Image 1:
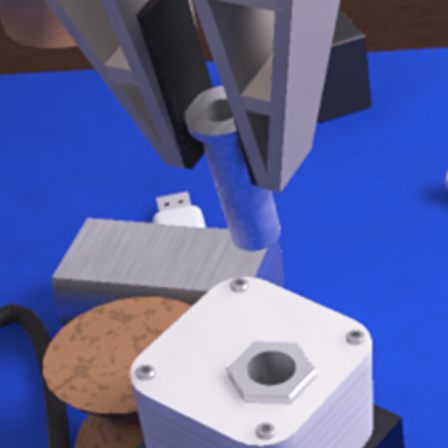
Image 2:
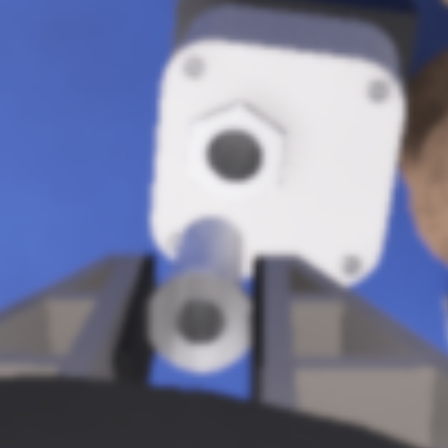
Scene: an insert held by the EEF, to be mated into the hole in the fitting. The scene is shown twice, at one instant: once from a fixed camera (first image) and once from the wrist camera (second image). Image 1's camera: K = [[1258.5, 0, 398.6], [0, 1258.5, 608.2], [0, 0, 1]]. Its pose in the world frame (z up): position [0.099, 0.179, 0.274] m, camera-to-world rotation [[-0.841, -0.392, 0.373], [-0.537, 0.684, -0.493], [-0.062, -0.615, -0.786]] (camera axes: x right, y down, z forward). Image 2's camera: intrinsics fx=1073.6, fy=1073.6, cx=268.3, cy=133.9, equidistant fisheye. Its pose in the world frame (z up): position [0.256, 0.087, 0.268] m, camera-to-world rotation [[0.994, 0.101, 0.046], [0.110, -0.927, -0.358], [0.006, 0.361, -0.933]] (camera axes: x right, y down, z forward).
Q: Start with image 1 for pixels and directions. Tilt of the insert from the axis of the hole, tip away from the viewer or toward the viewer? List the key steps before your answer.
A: If it were straight, the insert would be seen about 52° from end-on
It's seen about 49° from end-on
Its rear end leans 52 - 49 = 3° toward the viewer, so its tip points away from the viewer
Answer: Away
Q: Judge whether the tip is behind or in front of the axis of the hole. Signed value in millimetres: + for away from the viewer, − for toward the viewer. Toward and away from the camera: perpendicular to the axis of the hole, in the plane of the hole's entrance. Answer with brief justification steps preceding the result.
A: Image 1: tip at (256, 233), hole at (271, 367)
Image 2: tip at (211, 246), hole at (234, 156)
Let g be the gap along the axis, d the offset away from image 1's camera, and s the offset to the right in image 1
s ≈ -0.2 mm
In image 1 it looks 28.4 mm out along the axis: 0.73 g + 0.69 d = 28.4
In image 2 it looks 0.3 mm across the axis (right is positive): 0.75 d - 0.66 s = 0.3
Solving: g = 38.7 mm, d = 0.2 mm
Answer: 0.2
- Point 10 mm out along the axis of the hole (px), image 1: (267, 336)
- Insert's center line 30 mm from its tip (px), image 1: (223, 115)
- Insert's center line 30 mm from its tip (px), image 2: (200, 319)
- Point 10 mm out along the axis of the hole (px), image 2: (229, 176)
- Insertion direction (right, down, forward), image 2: [0.07, -0.35, 0.93]
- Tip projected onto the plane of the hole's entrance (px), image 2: (236, 156)
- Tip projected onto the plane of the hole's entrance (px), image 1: (270, 367)
